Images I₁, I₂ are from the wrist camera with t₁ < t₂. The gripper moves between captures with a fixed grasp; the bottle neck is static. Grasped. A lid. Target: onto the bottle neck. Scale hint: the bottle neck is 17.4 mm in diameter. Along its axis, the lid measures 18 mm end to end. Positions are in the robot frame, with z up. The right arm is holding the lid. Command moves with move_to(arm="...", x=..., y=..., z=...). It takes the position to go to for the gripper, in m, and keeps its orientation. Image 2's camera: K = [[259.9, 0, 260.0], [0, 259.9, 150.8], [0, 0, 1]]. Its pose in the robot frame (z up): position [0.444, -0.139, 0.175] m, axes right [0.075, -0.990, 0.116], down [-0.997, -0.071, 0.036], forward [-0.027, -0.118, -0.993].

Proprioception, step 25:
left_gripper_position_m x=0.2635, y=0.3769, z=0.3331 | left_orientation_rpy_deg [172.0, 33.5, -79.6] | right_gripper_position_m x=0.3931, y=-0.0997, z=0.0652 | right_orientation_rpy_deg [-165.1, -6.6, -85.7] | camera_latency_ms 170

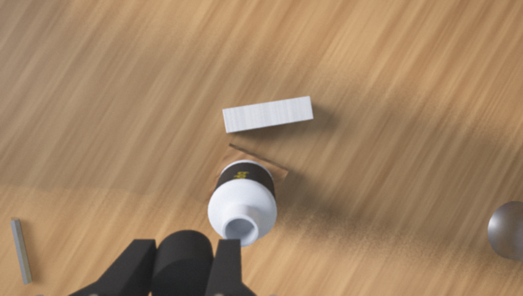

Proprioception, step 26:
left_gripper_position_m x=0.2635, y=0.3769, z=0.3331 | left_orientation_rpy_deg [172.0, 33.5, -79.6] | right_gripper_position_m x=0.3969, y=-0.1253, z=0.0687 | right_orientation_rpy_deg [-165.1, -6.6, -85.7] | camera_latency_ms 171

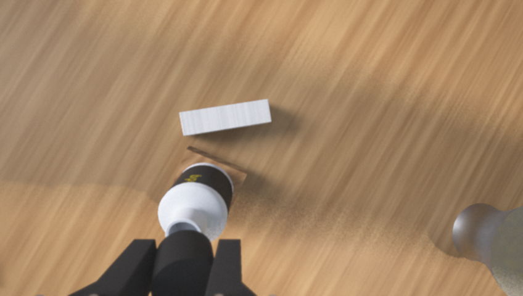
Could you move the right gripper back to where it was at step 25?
move_to(arm="right", x=0.3931, y=-0.0997, z=0.0652)
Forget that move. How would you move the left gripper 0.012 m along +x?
move_to(arm="left", x=0.2755, y=0.3769, z=0.3331)
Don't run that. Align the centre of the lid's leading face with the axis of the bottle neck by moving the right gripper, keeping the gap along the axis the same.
move_to(arm="right", x=0.3971, y=-0.1215, z=0.0684)
